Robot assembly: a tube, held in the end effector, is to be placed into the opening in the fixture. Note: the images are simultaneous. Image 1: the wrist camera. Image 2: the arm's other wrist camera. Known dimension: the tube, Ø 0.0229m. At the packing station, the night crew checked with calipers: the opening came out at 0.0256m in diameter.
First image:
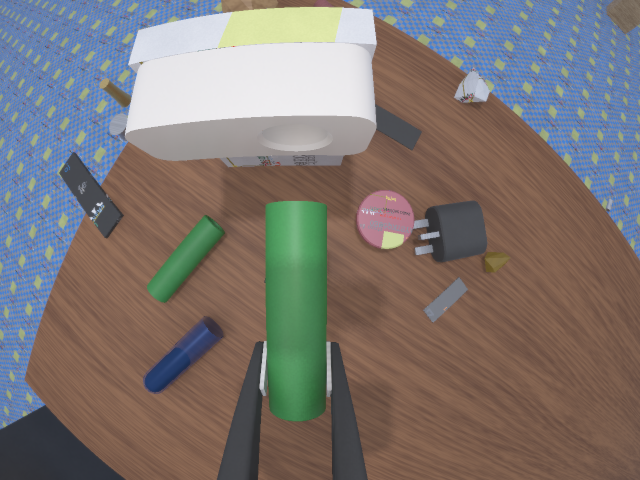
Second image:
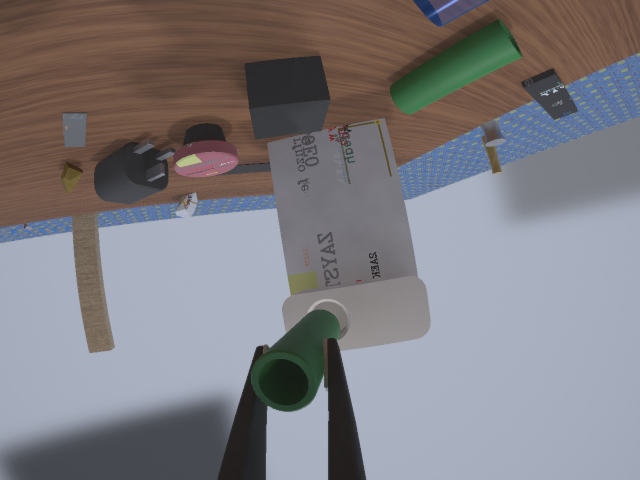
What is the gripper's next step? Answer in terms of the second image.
It's lined up and straight, so slide it straight in.
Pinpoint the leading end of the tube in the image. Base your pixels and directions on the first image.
(296, 205)
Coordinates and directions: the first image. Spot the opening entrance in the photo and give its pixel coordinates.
(294, 139)
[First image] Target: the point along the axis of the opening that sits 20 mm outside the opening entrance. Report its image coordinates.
(294, 188)
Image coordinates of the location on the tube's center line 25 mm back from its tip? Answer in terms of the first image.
(296, 272)
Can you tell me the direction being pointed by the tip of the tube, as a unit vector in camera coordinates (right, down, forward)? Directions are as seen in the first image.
[0.00, -1.00, 0.03]
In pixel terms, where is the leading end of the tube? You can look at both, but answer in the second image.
(320, 328)
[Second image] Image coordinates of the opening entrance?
(327, 320)
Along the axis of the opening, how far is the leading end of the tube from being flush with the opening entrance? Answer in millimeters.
26.3 mm
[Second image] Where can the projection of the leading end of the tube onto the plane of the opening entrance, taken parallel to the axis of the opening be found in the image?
(326, 319)
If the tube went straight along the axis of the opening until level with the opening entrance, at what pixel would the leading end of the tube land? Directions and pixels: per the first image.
(296, 140)
